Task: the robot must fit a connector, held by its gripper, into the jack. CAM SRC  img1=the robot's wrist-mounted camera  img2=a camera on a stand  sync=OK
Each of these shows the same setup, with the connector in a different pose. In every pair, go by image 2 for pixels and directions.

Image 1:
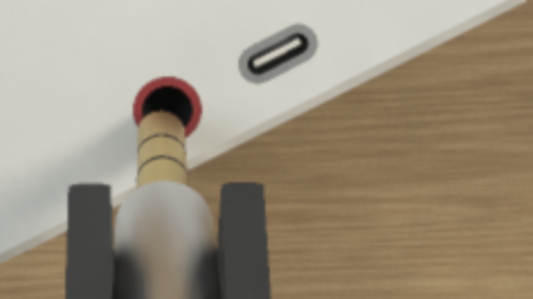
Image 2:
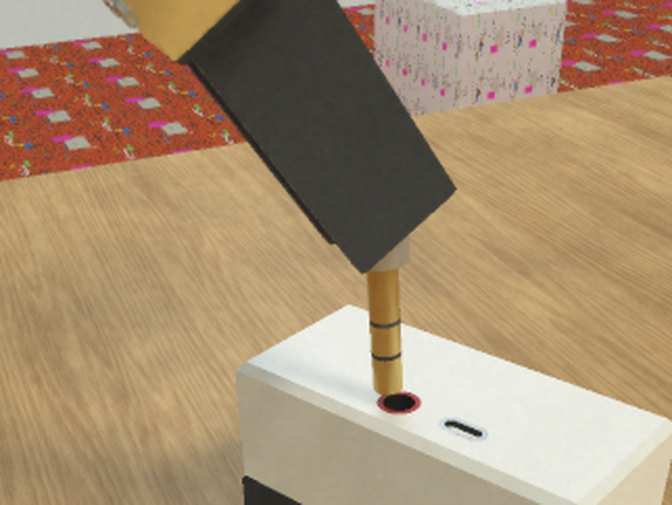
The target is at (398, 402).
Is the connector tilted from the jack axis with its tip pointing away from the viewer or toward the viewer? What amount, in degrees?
away, 1°

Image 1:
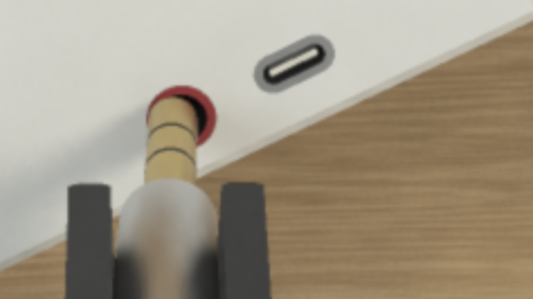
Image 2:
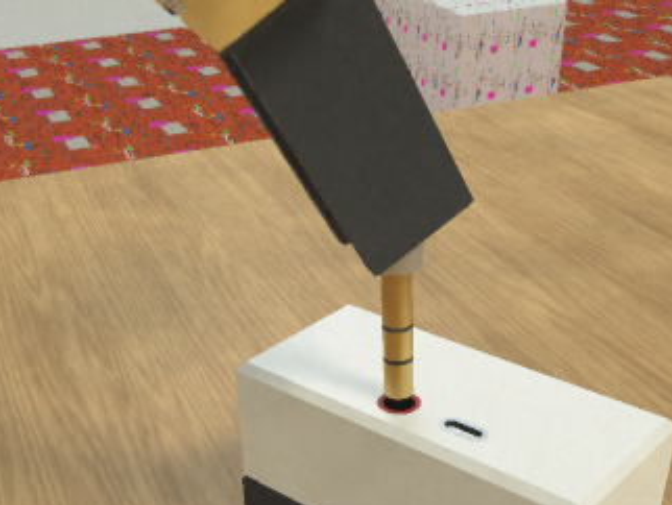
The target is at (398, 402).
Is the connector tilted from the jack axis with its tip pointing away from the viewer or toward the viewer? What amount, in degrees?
0°

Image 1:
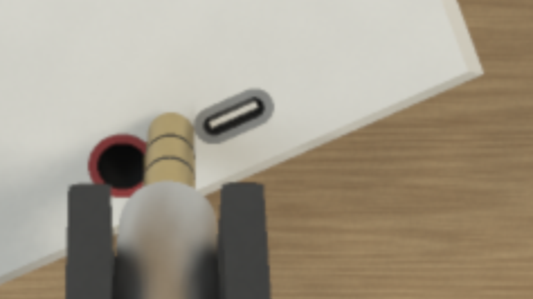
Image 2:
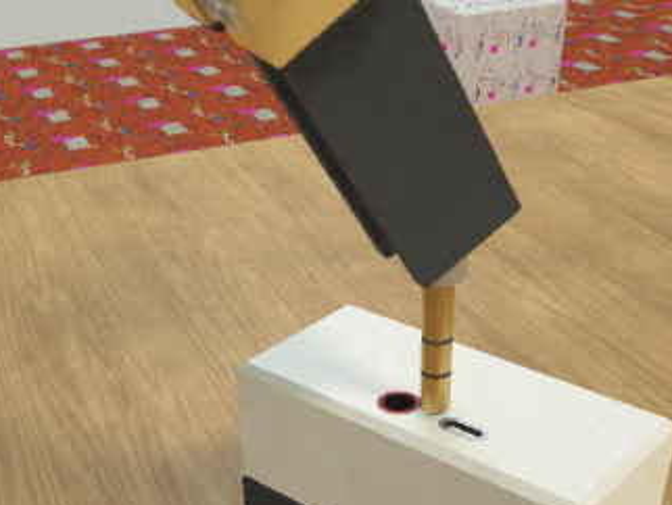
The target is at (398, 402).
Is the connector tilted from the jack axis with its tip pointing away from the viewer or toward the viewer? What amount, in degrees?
toward, 2°

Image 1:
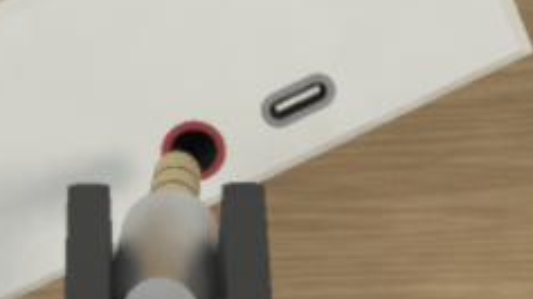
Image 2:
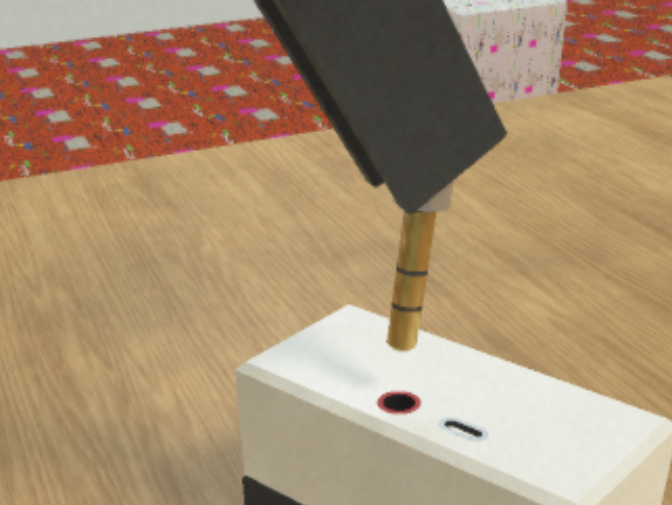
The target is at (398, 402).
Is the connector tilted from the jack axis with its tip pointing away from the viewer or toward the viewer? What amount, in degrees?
toward, 7°

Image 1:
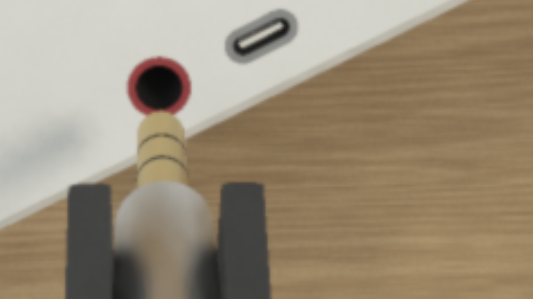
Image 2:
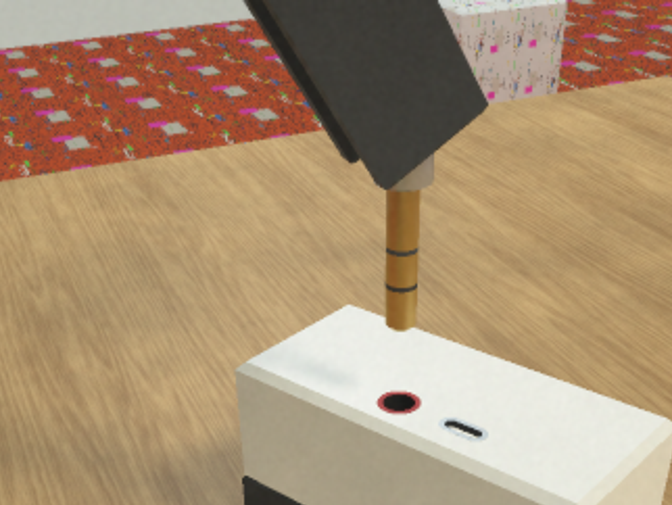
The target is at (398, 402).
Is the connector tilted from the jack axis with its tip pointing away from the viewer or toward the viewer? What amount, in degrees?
0°

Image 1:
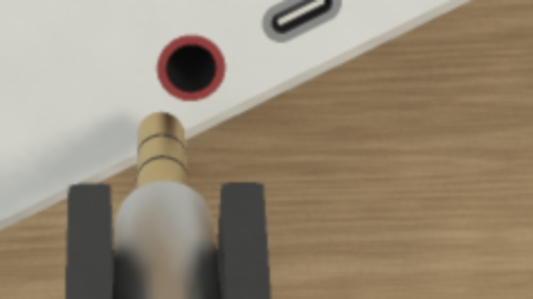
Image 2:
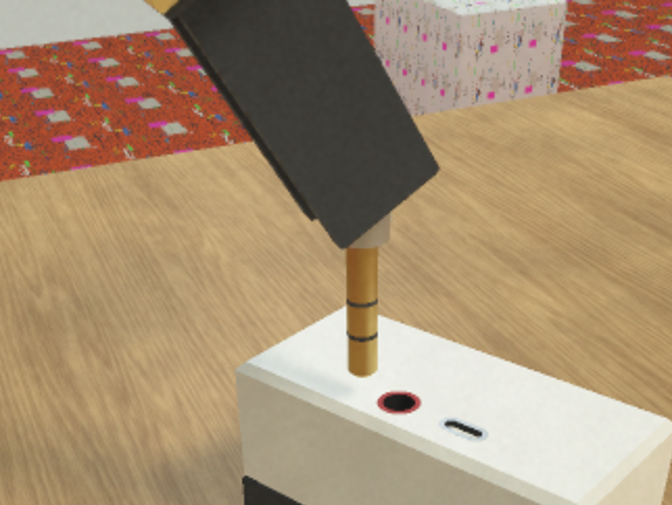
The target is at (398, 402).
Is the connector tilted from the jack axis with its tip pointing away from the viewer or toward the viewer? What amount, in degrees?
0°
